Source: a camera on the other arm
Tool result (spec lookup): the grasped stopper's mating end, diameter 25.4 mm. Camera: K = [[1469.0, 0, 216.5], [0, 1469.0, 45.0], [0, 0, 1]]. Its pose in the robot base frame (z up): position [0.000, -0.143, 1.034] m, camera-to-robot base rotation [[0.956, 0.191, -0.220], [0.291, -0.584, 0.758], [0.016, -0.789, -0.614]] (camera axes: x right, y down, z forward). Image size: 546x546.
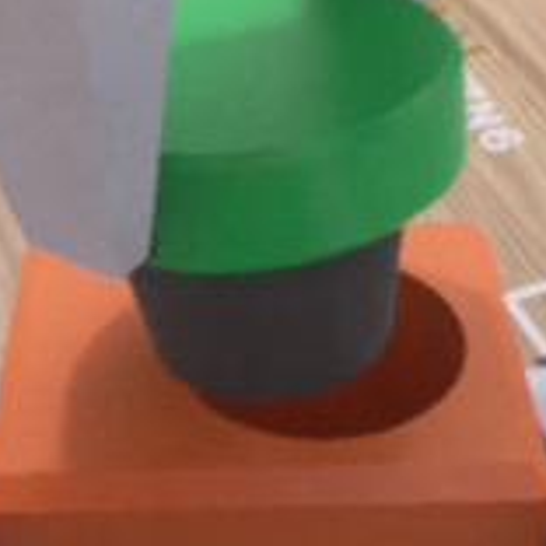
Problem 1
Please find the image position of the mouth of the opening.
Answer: (318, 338)
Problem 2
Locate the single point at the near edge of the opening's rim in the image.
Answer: (322, 440)
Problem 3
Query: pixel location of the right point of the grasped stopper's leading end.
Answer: (390, 317)
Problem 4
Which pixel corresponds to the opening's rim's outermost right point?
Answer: (466, 337)
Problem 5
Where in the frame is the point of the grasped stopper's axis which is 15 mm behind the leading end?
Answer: (253, 176)
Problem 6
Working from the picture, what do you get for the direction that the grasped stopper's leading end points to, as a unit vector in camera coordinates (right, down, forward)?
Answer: [0.11, 0.91, 0.40]
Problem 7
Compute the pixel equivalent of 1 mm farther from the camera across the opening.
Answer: 7.2
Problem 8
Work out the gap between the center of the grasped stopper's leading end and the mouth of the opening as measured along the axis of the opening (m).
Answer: 0.002
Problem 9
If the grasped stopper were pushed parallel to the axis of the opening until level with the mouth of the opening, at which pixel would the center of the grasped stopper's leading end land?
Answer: (271, 343)
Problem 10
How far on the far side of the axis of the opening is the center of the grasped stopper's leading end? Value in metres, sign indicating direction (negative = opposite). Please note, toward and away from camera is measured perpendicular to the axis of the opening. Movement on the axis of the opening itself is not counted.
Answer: -0.001
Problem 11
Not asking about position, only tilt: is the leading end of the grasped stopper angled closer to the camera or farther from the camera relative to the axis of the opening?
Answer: closer
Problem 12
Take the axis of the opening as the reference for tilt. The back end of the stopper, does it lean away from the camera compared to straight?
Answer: Yes
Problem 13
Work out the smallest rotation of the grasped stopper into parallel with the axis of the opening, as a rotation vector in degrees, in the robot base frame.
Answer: [2, 5, -1]
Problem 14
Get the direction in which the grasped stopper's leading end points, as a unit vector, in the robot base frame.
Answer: [0.19, -0.19, -0.96]
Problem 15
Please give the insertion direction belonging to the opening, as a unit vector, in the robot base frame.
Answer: [0.11, -0.16, -0.98]
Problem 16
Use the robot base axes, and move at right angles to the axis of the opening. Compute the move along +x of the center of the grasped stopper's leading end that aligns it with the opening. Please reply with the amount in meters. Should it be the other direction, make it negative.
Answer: 0.004
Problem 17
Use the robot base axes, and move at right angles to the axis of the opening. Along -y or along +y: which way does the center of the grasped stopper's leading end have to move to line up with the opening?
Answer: +y
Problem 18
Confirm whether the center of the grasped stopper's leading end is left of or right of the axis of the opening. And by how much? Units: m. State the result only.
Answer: 0.004 m left
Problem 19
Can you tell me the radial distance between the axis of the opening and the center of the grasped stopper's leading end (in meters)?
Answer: 0.004
